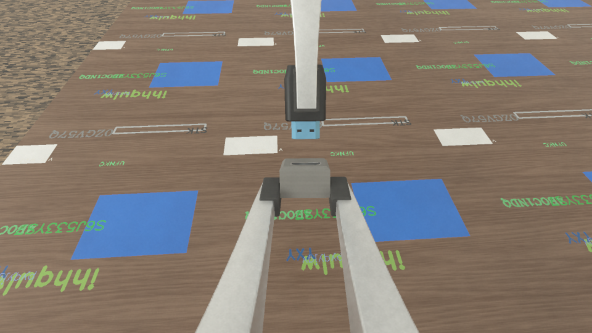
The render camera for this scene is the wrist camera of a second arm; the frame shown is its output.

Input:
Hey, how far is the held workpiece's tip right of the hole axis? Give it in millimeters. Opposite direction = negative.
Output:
0
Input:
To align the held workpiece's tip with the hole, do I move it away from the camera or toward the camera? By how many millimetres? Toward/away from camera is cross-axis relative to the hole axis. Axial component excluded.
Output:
Unclear from this view: probably between 6 mm toward and 4 mm away. I'd look again from closer, or from another side.
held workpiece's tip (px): [305, 138]
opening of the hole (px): [305, 163]
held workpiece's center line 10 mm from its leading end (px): [305, 118]
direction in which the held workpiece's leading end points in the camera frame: [0.02, 0.97, 0.23]
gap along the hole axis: 13 mm
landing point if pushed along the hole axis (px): [305, 163]
